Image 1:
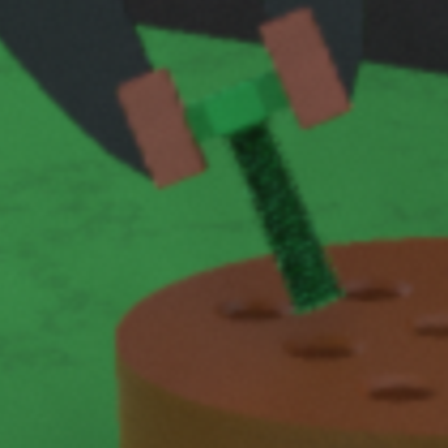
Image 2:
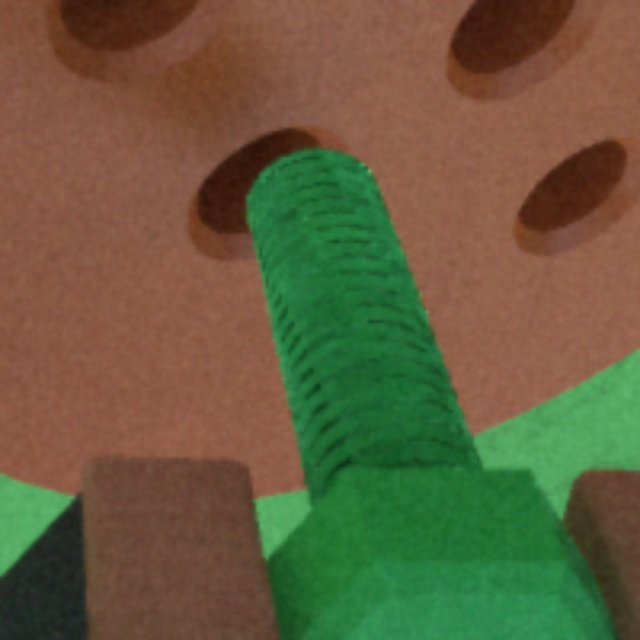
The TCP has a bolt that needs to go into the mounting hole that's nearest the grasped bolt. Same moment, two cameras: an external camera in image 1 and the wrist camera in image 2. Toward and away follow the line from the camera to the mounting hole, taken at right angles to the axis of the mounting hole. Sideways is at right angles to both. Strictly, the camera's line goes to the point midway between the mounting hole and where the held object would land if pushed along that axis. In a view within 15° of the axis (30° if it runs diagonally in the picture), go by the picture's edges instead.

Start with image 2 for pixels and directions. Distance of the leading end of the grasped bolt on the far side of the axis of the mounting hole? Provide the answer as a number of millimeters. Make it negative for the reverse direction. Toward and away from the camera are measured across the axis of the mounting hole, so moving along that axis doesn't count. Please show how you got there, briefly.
Image 2: leading end at (312, 200), mounting hole at (270, 195)
Image 1: leading end at (319, 304), mounting hole at (323, 346)
Let g be the gap along the axis, d the offset away from image 2's camera, and s the offset to the right in image 2
s ≈ 2.4 mm
In image 2 it looks 2.0 mm out along the axis: 0.81 g + 0.58 d - 0.01 s = 2.0
In image 1 it looks 7.2 mm out along the axis: 0.95 g - 0.26 d + 0.15 s = 7.2
Solving: g = 5.9 mm, d = -4.8 mm
So: -4.8

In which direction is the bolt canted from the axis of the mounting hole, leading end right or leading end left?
Right

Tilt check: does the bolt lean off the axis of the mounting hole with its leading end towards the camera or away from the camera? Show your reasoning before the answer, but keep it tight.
If it were straight, the bolt would be seen about 56° from end-on
It's seen about 37° from end-on
Its back end leans 56 - 37 = 19° towards the camera, so its leading end points away from the camera
So: Away
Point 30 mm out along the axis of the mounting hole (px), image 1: (318, 176)
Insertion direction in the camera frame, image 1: [0.08, 0.97, 0.25]
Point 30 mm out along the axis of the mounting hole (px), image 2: (496, 518)
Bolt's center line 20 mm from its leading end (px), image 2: (368, 393)
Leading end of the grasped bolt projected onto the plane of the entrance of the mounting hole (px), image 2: (273, 147)
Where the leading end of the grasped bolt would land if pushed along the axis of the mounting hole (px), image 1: (320, 337)

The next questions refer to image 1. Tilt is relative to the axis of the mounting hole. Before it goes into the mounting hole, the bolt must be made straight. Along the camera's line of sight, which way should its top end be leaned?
Toward the camera

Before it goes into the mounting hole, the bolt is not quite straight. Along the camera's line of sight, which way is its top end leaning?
Away from the camera
